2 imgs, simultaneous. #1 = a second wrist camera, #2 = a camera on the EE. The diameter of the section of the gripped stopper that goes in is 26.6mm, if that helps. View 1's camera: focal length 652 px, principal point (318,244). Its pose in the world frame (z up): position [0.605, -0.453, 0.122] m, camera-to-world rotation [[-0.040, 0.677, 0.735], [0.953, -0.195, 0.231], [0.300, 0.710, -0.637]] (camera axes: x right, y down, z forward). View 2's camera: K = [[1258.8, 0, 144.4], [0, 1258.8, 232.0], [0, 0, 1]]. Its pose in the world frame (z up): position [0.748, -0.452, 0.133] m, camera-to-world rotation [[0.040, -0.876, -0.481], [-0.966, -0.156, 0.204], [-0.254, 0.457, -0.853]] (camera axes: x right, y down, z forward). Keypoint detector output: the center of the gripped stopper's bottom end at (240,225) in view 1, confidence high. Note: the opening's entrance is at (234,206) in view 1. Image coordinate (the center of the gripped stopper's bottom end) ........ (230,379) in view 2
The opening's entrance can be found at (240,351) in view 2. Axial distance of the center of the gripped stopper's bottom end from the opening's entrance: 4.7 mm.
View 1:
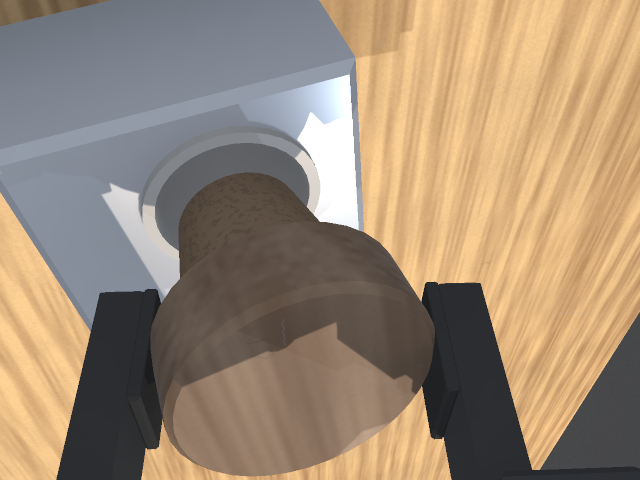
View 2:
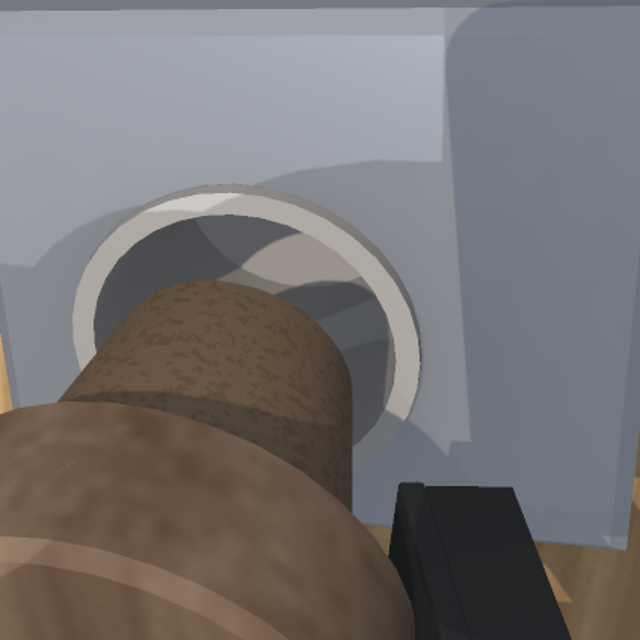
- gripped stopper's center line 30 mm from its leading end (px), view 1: (293,355)
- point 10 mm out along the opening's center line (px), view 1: (247,246)
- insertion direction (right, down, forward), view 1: [-0.30, -0.71, 0.64]
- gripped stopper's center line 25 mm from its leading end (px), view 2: (148,608)
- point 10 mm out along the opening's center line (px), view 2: (217,416)
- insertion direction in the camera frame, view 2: [0.25, -0.46, 0.85]
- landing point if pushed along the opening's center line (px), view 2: (240,350)
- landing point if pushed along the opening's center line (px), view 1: (234,206)

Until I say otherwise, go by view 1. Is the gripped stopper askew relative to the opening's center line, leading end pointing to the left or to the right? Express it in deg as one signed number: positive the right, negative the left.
-3

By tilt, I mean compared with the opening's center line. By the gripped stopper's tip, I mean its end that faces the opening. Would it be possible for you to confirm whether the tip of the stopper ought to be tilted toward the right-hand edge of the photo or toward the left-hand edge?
It ought to be tilted toward the right-hand edge.

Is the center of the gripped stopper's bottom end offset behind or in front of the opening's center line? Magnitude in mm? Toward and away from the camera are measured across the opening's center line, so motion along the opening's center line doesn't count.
behind, 0.1 mm

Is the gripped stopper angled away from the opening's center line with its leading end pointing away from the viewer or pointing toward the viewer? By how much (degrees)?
away, 7 degrees

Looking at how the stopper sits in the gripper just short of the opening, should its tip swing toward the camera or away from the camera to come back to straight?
Its tip should swing 7° toward the camera.
